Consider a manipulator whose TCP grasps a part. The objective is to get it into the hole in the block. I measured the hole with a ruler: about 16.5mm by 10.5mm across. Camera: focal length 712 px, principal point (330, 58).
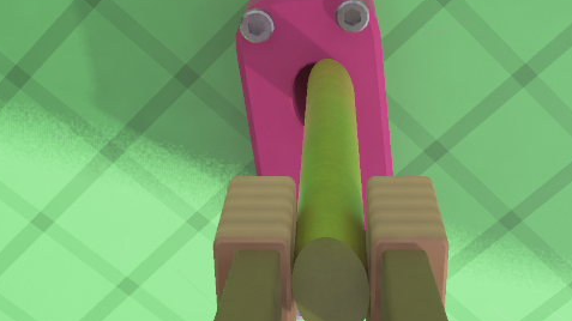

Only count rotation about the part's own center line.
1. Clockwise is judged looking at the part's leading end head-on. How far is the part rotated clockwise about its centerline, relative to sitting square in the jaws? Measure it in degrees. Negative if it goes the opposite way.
8
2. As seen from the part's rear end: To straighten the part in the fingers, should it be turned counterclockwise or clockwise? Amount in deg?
Clockwise, 8°
